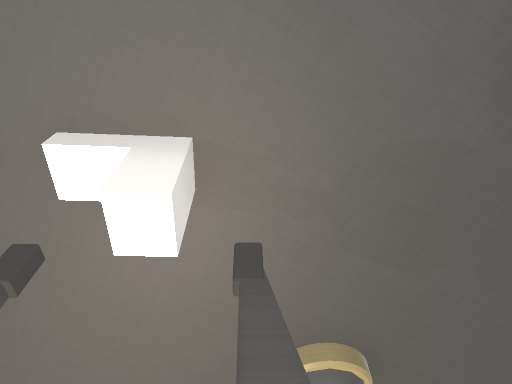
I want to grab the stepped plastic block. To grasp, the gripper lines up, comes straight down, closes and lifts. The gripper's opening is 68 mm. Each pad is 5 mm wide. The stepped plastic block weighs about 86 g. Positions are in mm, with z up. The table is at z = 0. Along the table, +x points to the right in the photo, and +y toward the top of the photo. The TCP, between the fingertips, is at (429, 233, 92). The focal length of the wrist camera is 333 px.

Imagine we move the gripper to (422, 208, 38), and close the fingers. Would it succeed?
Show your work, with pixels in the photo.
Open fingertips: (99, 218) and (227, 217)
Their height above the table: 38 mm
Way in: clear.
The fingers overlap it by 25 mm from their tips.
Width at the pads: 30 mm
Once gripped, the pads press on it head-on.
Weight: about 86 g
Center of mass: (138, 183), 17 mm horizontally from the middle of where it's gripped
The pads can hold that.
Answer: Yes.

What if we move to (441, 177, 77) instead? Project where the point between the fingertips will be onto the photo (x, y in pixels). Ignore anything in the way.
(194, 316)

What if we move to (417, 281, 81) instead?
(82, 110)

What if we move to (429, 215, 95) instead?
(145, 292)

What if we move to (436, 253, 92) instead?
(152, 204)

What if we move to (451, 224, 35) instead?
(215, 189)

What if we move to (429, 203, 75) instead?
(161, 275)

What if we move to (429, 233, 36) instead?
(170, 175)

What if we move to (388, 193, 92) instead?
(58, 323)
